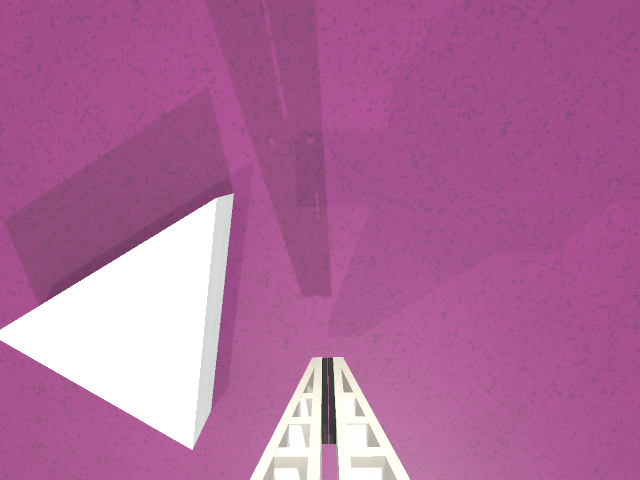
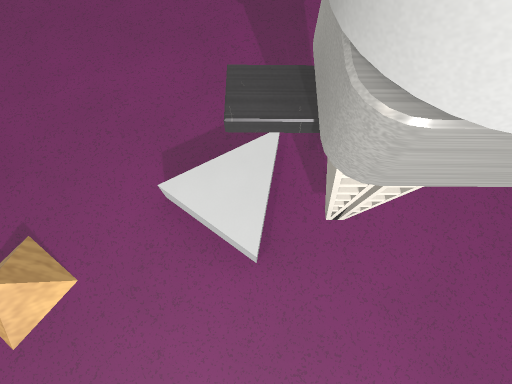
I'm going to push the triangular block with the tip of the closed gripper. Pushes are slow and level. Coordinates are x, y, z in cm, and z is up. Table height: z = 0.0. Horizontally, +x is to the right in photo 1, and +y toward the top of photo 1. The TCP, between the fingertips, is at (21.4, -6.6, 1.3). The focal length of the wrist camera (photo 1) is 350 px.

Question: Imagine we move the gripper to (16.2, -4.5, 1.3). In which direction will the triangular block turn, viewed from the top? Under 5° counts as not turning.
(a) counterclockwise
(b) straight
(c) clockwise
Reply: a

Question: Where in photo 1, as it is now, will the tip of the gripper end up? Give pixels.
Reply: (163, 303)

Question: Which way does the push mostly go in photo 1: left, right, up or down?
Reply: left

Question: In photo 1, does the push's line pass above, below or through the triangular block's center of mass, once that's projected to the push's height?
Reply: Above it

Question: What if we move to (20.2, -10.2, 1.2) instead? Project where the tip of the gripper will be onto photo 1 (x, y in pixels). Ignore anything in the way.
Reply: (291, 458)

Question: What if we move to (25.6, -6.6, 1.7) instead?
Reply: (459, 374)
